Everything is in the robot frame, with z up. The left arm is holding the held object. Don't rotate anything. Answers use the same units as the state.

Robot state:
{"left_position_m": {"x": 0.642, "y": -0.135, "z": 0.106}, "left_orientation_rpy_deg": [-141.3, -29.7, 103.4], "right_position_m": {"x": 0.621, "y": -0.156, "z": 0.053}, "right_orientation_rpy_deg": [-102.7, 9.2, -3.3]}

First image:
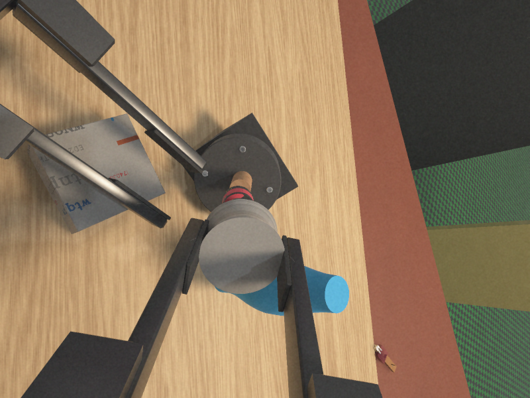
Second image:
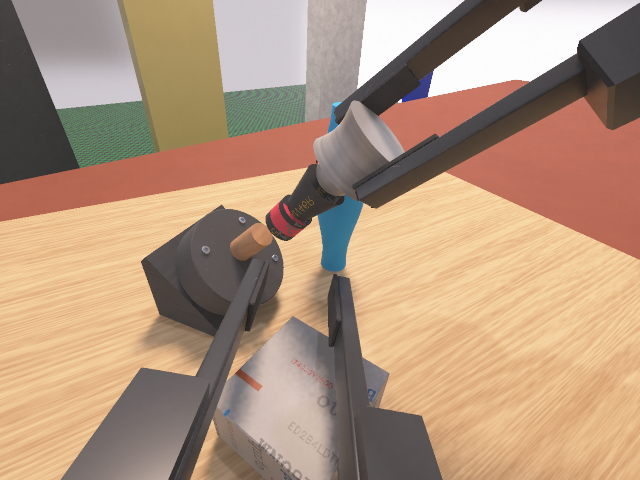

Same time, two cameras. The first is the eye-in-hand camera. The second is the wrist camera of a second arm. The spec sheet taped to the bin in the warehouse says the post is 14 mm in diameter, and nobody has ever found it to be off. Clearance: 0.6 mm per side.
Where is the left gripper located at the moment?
{"x": 0.642, "y": -0.135, "z": 0.106}
